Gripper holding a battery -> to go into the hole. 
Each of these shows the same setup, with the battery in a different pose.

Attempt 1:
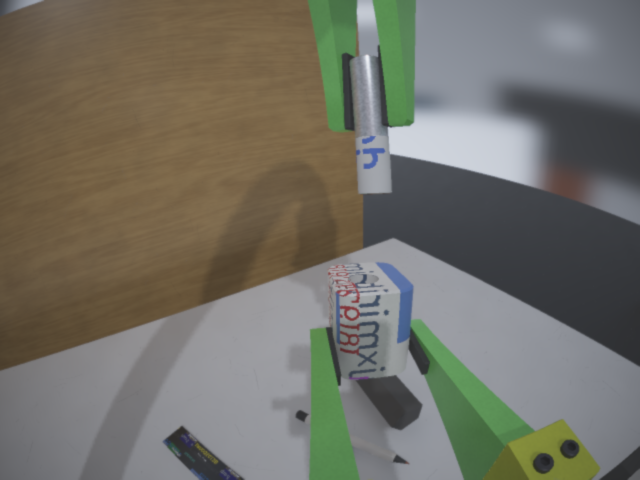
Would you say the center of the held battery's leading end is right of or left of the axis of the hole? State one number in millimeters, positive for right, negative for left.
3.8
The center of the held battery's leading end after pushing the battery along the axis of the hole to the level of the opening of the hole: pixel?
[374, 284]
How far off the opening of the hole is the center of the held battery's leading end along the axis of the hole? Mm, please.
29.9 mm

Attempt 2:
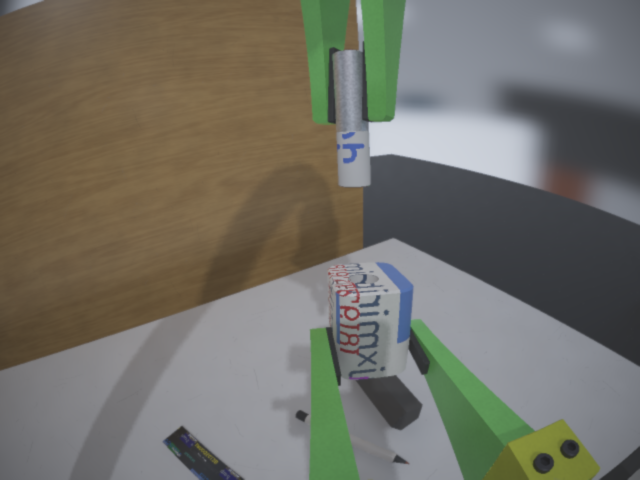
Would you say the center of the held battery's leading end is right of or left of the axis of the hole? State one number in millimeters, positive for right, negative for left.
-2.8
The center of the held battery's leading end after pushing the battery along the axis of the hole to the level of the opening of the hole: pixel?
[355, 279]
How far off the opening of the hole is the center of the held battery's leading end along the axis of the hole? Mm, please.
32.3 mm

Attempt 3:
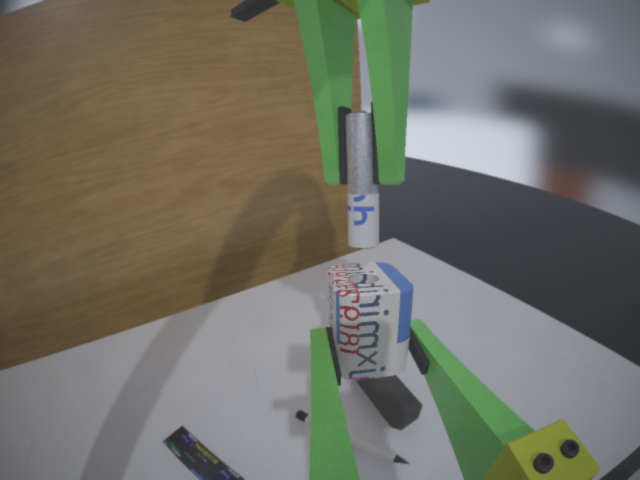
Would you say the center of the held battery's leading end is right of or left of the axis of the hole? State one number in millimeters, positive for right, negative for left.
0.0
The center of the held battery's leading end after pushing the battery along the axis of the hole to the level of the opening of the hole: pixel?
[363, 278]
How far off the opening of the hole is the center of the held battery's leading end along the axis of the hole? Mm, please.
12.0 mm
